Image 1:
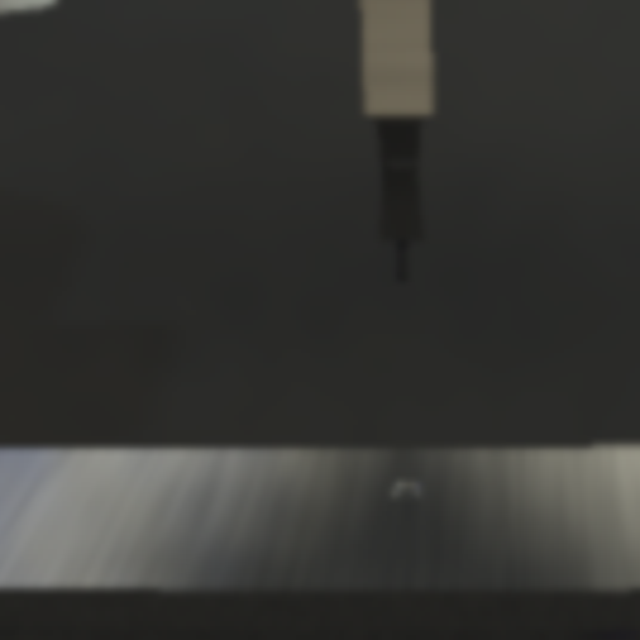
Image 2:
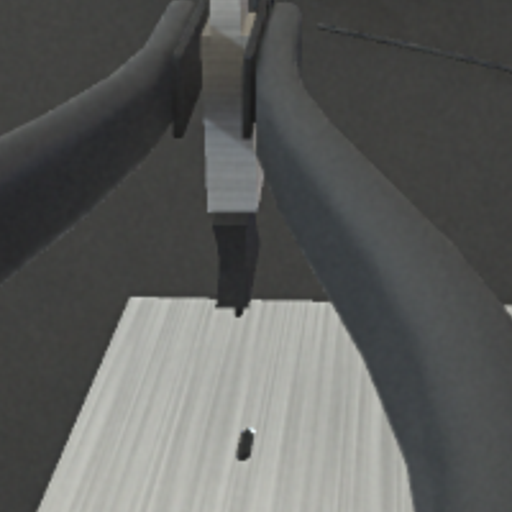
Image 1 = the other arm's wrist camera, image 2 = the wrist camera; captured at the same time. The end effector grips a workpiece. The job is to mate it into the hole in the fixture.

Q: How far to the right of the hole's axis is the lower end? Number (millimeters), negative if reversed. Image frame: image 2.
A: 0.0
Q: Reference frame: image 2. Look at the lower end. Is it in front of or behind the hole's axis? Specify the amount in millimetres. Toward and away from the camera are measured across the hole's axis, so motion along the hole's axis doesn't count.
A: 0.1 mm in front
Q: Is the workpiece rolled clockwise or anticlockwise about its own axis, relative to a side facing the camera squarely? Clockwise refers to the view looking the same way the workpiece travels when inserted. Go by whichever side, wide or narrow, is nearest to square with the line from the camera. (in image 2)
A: Clockwise
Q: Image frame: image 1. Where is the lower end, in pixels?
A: (402, 276)
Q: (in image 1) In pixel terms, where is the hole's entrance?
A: (406, 490)
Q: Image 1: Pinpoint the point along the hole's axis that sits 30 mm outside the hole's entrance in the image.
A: (401, 220)
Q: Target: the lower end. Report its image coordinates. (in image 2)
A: (240, 306)
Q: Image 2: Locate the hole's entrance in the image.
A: (245, 444)
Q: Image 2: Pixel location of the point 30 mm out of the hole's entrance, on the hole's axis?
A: (239, 268)
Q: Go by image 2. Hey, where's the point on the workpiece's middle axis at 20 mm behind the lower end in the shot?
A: (235, 183)
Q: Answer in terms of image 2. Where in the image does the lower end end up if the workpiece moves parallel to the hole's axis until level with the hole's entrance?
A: (244, 444)
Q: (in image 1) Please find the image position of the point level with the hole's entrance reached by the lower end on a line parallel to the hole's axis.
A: (406, 489)
